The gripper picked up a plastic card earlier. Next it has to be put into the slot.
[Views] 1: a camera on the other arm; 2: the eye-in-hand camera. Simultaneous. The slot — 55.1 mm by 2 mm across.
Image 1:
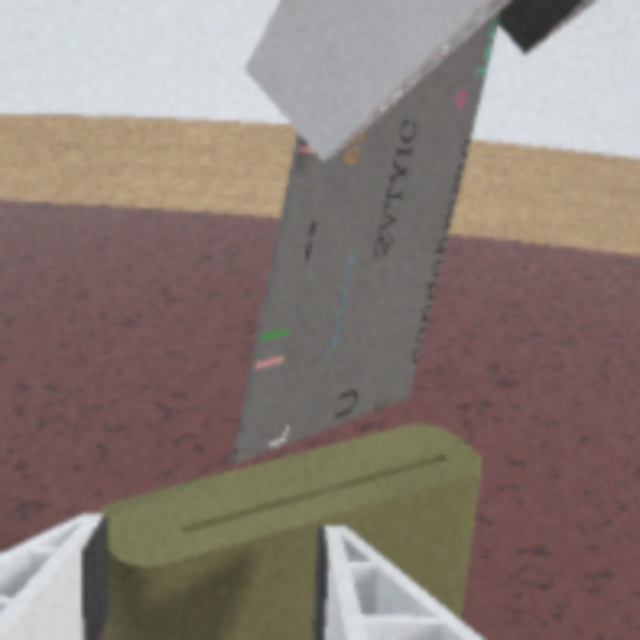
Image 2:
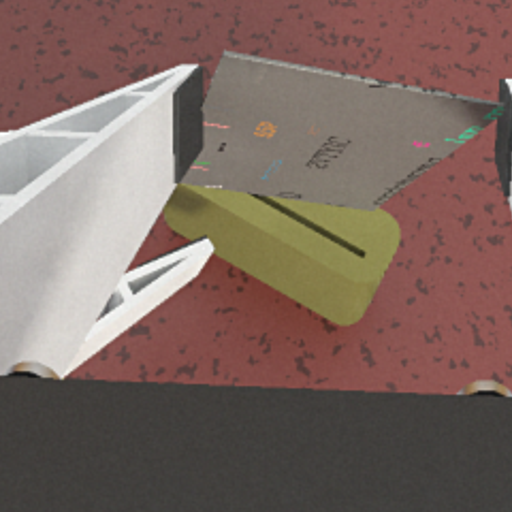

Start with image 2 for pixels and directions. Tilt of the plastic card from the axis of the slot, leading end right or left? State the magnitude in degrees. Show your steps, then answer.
Leading end at (275, 195)
50 mm back along its center line: (323, 139)
If it were straight, that would be at (280, 116)
The difference has a component of 44.1 px right
At about 4.69 px/mm, that's 44.1 / 4.69 = 9.4 mm
Its upper end leans asin(9.4 / 50) = 11° that way, so its leading end points left
Answer: Left, 11 degrees

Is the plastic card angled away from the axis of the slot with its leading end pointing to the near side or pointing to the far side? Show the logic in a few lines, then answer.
Leading end at (275, 195)
50 mm back along its center line: (323, 139)
If it were straight, that would be at (280, 116)
The difference has a component of 18.1 px to the near side
At about 4.3 px/mm, that's 18.1 / 4.3 = 4.2 mm
Its upper end leans asin(4.2 / 50) = 5° that way, so its leading end points to the far side
Answer: Far side

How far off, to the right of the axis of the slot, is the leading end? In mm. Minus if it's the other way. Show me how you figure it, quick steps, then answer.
Leading end at (275, 195), slot at (278, 206)
Gap along the axis ≈ 14.6 mm
Pushed straight in, it lands at (273, 213)
Its miss has a component of 4.0 px left
Scale that way ≈ 3.63 px/mm
Offset = 4.0 / 3.63 = 1.1 mm
Answer: -1.1

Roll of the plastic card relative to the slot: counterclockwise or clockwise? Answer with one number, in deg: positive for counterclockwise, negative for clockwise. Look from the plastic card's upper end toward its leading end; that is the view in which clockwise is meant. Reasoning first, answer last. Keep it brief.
Across its leading end, its midline runs from (176, 181) to (368, 209)
Matched to the slot, that would run from (192, 142) to (356, 248)
So it's rolled about 25° counterclockwise
Answer: 25

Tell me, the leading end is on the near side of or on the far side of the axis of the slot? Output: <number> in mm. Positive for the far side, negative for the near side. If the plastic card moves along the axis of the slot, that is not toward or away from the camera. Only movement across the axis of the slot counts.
-2.0

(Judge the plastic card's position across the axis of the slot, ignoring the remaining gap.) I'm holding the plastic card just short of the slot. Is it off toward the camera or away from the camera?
It's off toward the camera.
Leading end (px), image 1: (330, 426)
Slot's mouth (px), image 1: (321, 491)
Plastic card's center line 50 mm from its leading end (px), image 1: (394, 143)
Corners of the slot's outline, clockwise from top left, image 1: (182, 527), (440, 455), (445, 459), (186, 532)
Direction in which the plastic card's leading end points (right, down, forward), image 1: [-0.19, 0.89, 0.41]
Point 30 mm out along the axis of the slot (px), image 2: (281, 167)
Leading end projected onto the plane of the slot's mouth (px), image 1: (327, 497)

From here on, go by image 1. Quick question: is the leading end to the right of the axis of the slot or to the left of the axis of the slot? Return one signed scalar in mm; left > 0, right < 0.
-1.1

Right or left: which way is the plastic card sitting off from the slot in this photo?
right
